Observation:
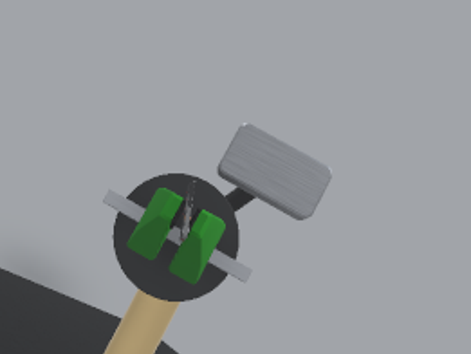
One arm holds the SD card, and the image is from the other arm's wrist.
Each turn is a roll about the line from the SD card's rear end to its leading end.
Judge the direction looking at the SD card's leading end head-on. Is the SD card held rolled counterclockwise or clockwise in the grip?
Counterclockwise

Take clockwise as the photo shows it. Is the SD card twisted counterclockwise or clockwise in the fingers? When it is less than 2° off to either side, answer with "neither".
Counterclockwise
